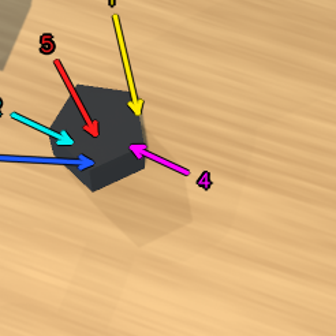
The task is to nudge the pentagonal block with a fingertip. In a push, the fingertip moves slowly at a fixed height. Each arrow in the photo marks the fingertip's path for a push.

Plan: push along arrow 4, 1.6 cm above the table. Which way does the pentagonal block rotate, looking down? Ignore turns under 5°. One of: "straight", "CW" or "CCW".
straight
